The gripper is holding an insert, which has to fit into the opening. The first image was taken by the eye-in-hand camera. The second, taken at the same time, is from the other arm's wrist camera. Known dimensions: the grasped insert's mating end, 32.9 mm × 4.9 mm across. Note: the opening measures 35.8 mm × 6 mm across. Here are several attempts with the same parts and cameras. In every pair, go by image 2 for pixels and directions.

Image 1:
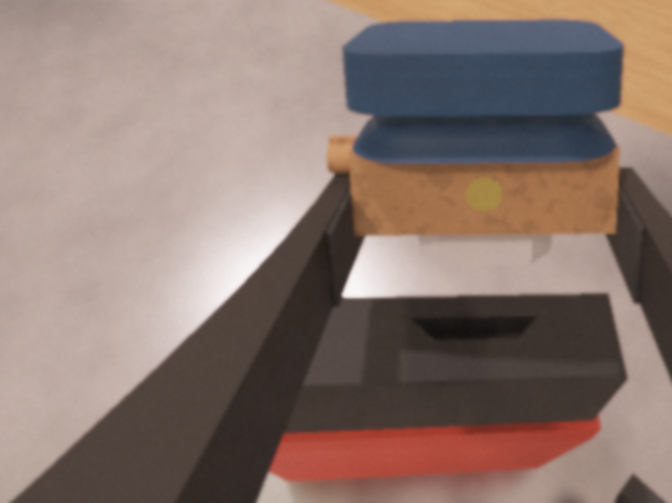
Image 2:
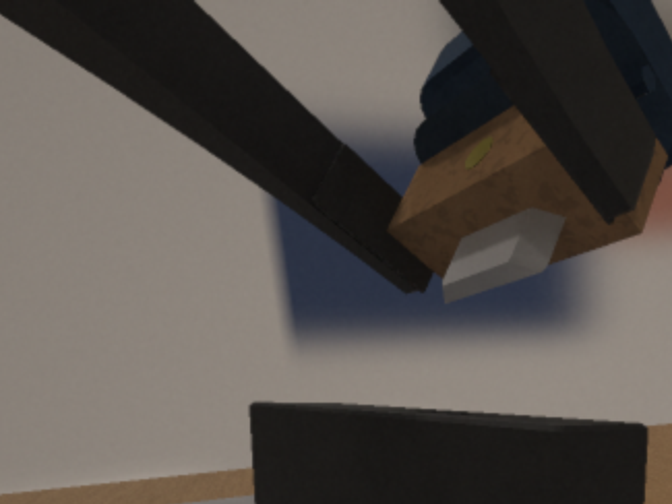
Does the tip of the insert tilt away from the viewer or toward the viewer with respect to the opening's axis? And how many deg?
toward, 24°

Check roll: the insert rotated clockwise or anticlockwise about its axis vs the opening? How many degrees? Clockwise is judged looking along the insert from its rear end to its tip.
clockwise, 5°

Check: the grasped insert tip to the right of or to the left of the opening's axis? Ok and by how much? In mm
right, 4.3 mm

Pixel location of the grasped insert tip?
(481, 282)

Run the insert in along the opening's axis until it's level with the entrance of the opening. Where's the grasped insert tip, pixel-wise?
(480, 413)

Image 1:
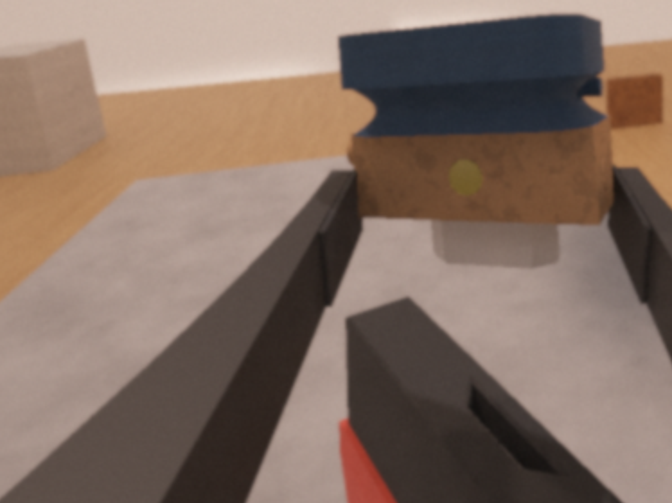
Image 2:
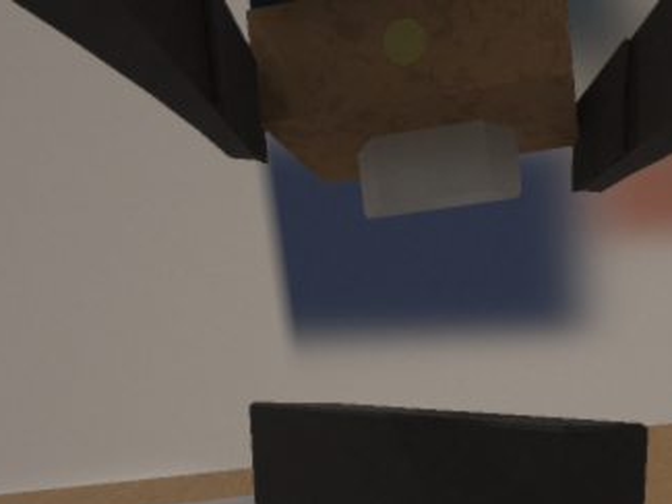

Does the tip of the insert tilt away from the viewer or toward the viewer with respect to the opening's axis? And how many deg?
toward, 8°

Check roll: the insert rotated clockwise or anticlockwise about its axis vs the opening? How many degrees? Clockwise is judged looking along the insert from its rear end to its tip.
anticlockwise, 34°

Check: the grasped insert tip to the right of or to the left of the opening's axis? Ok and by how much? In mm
left, 4.0 mm

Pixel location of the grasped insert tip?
(438, 203)

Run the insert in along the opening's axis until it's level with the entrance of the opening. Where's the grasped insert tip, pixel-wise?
(439, 412)

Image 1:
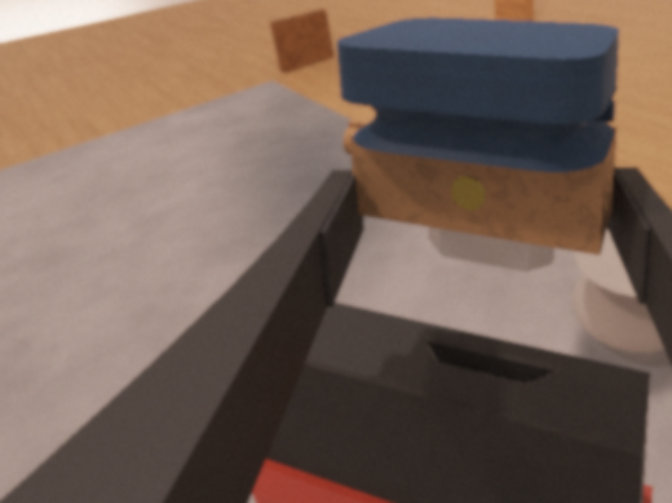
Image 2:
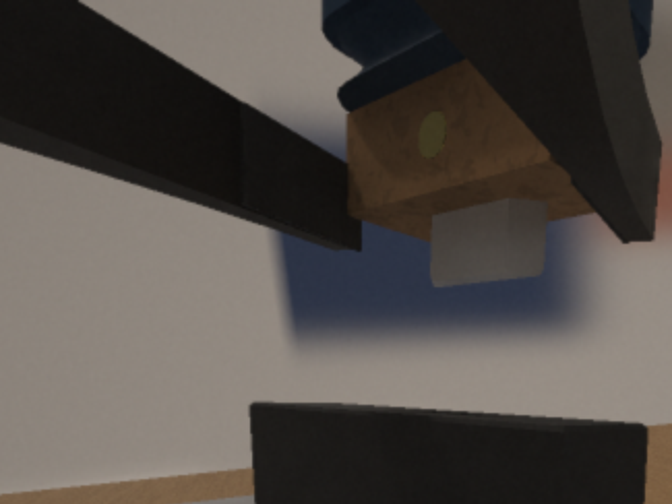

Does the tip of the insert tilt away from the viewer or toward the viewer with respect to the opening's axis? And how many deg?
toward, 1°

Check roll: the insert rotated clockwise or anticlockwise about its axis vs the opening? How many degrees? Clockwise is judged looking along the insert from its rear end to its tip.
anticlockwise, 1°

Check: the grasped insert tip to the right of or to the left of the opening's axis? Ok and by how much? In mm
right, 3.0 mm

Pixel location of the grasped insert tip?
(474, 279)

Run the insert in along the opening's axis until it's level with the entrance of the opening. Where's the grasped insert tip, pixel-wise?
(474, 413)

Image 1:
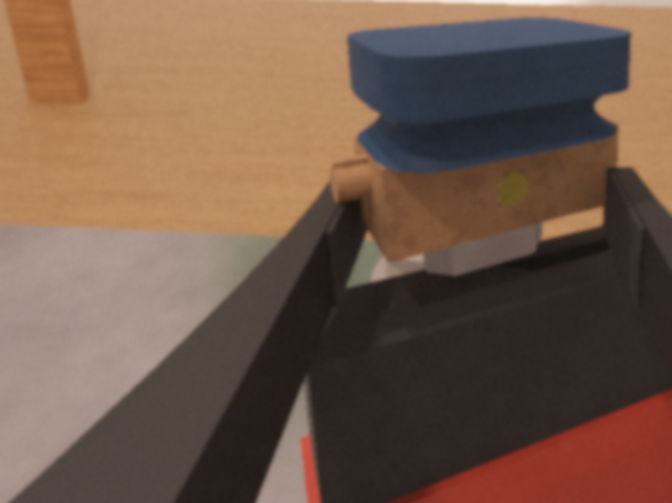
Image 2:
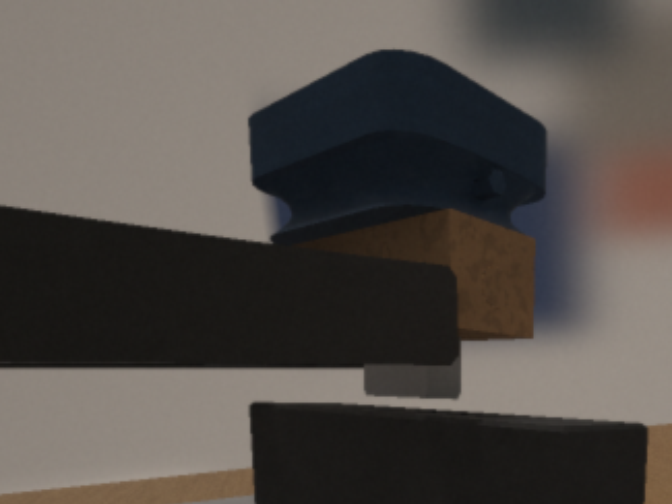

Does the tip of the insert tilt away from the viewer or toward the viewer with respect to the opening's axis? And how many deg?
0°

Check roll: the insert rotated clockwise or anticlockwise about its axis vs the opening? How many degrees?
anticlockwise, 3°

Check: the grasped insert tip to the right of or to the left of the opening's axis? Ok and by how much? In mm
left, 12.0 mm

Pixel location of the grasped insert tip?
(402, 397)

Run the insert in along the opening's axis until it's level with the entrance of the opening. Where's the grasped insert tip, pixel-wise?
(403, 409)

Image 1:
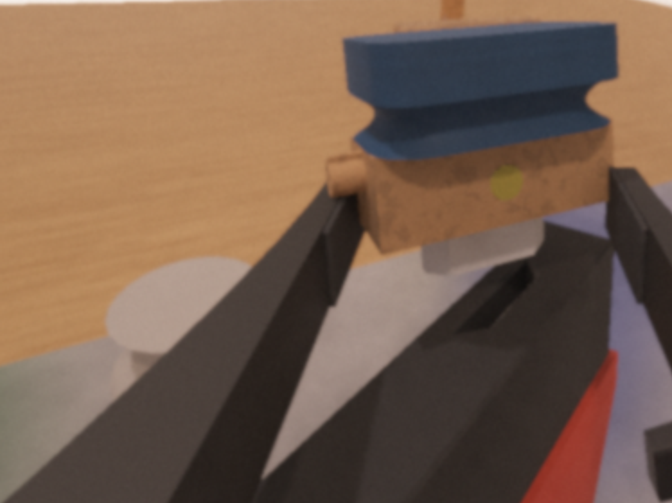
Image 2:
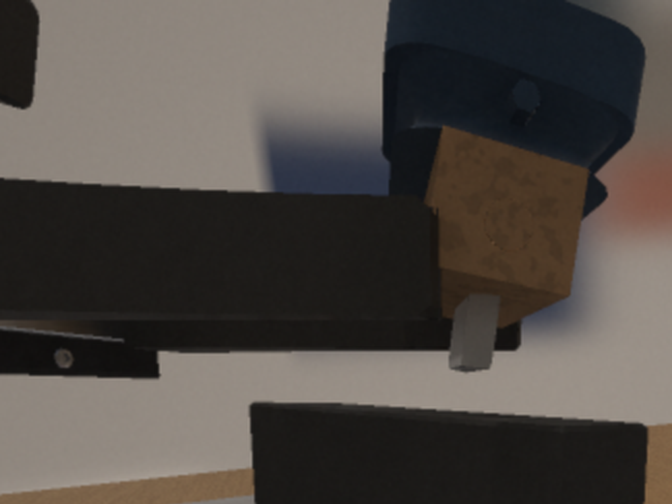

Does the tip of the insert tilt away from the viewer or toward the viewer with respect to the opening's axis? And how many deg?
toward, 1°

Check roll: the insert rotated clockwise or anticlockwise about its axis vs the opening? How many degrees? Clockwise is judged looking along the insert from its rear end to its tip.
clockwise, 33°

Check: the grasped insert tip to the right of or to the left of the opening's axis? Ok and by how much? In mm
right, 1.1 mm

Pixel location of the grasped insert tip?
(465, 369)

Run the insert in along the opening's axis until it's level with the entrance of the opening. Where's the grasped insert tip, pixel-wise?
(465, 412)
